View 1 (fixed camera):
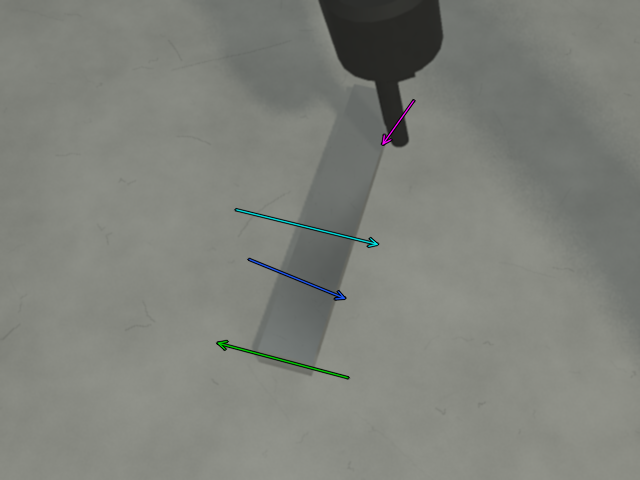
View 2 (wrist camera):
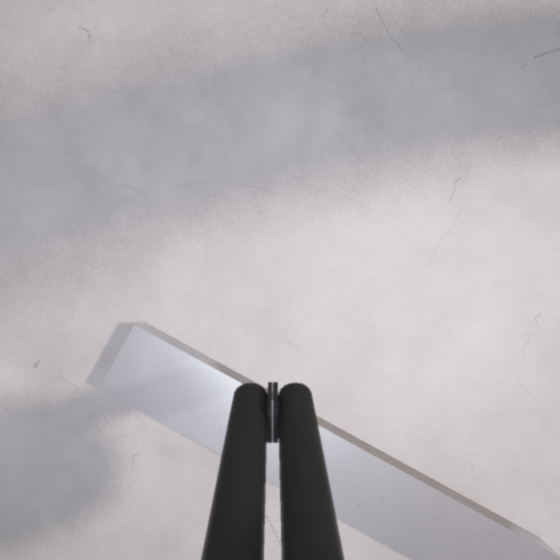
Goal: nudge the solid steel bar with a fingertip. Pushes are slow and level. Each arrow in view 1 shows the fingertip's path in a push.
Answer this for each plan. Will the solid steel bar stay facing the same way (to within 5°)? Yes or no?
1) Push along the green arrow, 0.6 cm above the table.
No
